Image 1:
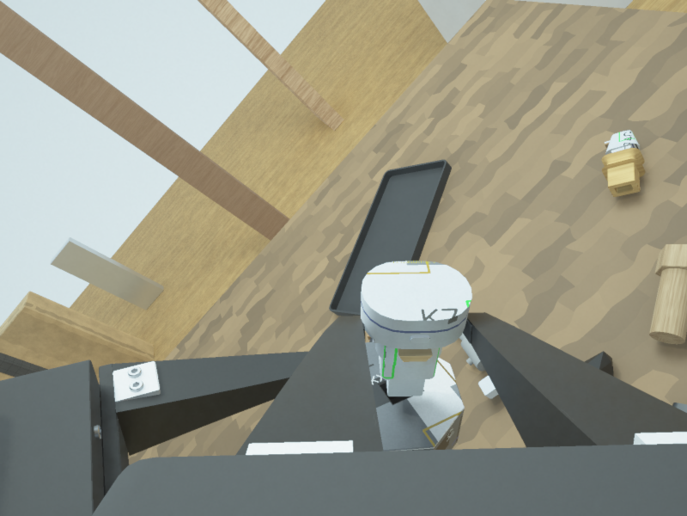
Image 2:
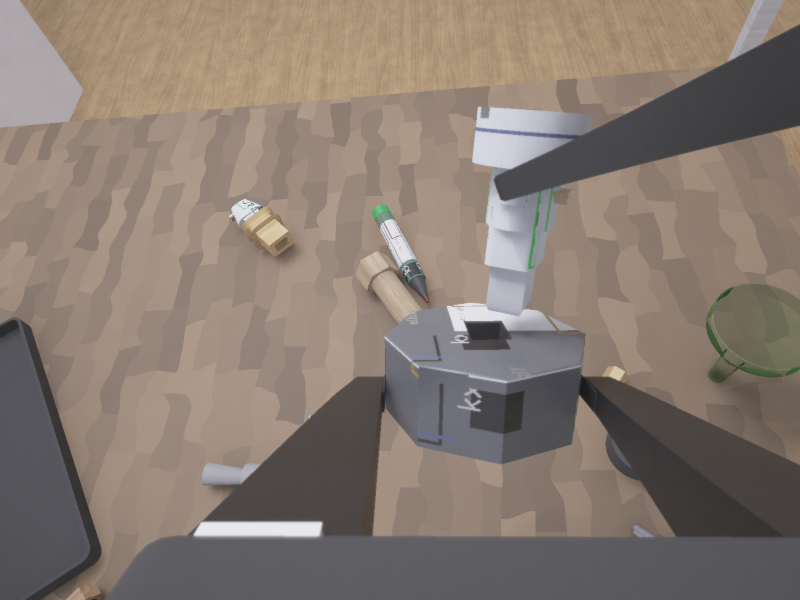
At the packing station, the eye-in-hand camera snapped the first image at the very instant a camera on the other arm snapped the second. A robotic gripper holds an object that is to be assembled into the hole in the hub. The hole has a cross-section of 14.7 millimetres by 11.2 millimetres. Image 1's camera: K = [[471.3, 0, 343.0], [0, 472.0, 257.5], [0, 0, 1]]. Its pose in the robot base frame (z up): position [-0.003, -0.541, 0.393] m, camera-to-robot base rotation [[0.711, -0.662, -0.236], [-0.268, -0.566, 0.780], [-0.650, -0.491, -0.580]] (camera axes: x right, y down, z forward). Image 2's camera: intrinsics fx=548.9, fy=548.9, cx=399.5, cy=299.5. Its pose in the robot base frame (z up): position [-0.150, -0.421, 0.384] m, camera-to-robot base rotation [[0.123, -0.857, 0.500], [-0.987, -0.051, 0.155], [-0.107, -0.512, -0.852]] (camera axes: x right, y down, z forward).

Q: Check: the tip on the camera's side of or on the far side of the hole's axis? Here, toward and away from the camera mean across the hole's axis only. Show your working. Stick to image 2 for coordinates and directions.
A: Image 2: tip at (508, 307), hole at (486, 329)
Image 1: tip at (403, 386), hole at (401, 387)
Let g be the gap along the axis, d the offset away from image 2's camera, and s the offset to the right in image 2
s ≈ 5.9 mm
In image 2 it looks 7.1 mm out along the axis: 0.93 g + 0.36 d - 0.01 s = 7.1
In image 1 it looks 0.9 mm across the axis (right is positive): 0.92 d + 0.4 s = 0.9
Solving: g = 8.3 mm, d = -1.6 mm
So: camera's side

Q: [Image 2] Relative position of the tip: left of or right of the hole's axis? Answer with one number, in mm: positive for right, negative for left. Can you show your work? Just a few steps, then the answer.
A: Tip at (508, 307), hole at (486, 329)
Gap along the axis ≈ 8.2 mm
Pushed straight in, it lands at (506, 333)
Its miss has a component of 19.8 px right
Scale that way ≈ 3.33 px/mm
Offset = 19.8 / 3.33 = 5.9 mm
So: +5.9

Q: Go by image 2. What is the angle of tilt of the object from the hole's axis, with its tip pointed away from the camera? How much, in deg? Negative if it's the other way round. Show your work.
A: If it were straight, the object would be seen about 71° from end-on
It's seen about 71° from end-on
Its rear end leans 71 - 71 = 0°
So: 0

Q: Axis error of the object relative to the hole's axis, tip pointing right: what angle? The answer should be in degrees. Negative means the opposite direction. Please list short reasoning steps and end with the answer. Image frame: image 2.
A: Tip at (508, 307)
50 mm back along its center line: (533, 132)
If it were straight, that would be at (519, 131)
The difference has a component of 13.4 px right
At about 3.81 px/mm, that's 13.4 / 3.81 = 3.5 mm
Its rear end leans asin(3.5 / 50) = 4° that way, so its tip points left
So: -4

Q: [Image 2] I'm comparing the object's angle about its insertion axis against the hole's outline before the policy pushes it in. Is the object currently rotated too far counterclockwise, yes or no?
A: No.

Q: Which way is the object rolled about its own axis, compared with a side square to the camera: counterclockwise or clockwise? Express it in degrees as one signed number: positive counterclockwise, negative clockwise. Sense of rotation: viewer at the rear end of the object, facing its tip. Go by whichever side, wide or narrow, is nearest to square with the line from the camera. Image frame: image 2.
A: -11
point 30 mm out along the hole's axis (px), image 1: (405, 337)
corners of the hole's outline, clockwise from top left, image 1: (379, 384), (408, 372), (422, 390), (393, 403)
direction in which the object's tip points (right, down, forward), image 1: [0.00, 0.76, 0.65]
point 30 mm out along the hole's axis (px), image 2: (492, 233)
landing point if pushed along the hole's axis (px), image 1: (402, 399)
